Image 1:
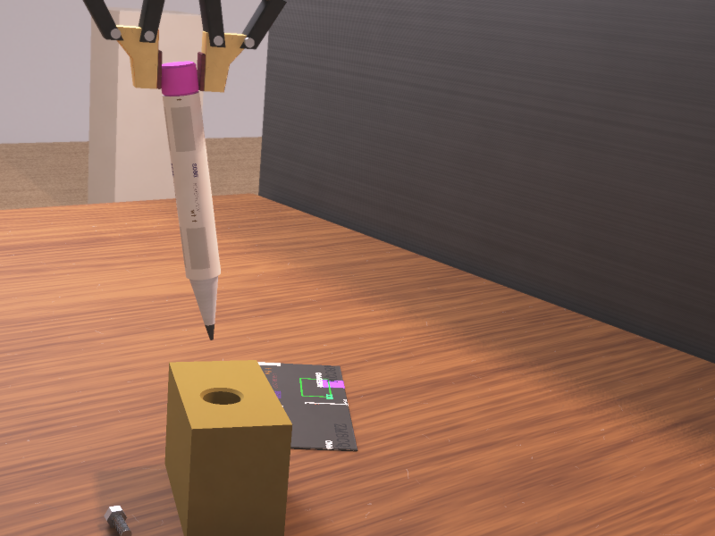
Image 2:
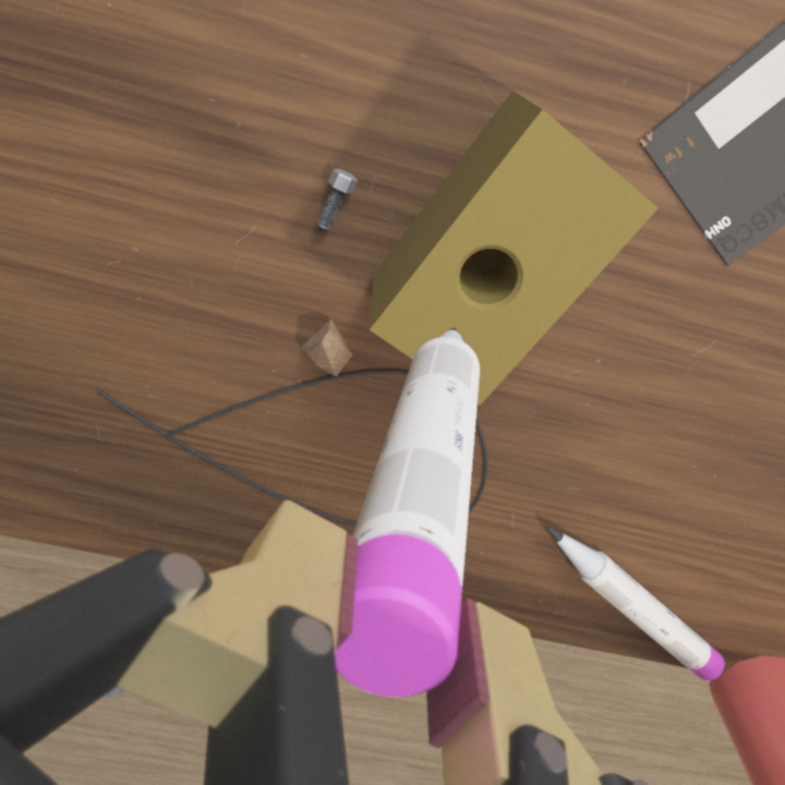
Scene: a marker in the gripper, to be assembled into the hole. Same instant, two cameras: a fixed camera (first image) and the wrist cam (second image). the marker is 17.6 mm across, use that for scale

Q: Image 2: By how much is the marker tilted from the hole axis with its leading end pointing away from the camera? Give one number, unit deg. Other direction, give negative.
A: 8

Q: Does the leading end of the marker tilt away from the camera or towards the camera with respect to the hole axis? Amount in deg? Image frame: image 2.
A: away, 8°

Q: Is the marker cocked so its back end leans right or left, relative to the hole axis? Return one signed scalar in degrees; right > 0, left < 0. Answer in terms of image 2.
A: -6

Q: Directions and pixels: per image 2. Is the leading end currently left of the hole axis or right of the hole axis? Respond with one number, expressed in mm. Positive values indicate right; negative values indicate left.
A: -15.4

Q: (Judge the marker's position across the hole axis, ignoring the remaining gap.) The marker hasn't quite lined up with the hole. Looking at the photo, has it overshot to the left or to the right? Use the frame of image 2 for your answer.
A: It has overshot to the left.
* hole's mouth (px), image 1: [222, 395]
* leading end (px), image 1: [211, 339]
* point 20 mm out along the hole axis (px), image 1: [224, 361]
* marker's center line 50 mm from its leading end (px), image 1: [200, 247]
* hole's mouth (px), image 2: [489, 278]
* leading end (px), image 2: [453, 330]
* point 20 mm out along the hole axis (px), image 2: [496, 298]
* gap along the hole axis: 36.7 mm
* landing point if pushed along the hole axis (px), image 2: [445, 289]
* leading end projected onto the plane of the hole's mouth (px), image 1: [208, 405]

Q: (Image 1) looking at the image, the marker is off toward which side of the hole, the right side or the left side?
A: the left side

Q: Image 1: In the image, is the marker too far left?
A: Yes
